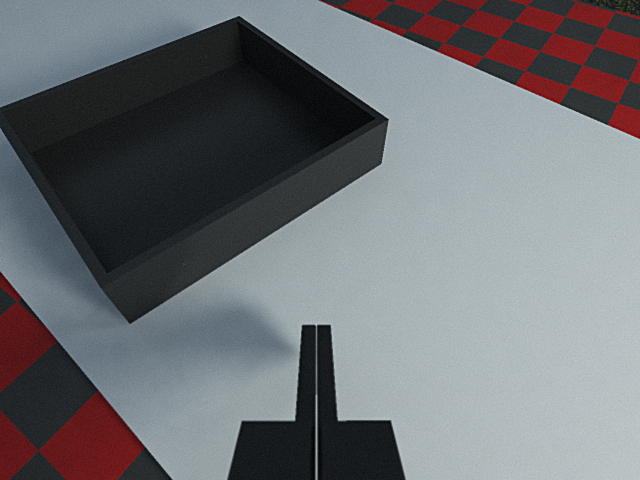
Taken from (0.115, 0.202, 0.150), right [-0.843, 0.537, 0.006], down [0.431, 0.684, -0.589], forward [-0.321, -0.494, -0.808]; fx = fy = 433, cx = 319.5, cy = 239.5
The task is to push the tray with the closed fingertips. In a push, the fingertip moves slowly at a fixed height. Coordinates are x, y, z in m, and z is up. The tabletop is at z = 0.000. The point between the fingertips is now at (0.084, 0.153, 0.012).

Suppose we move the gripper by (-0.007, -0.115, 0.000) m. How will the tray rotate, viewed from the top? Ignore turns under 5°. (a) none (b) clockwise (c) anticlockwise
a
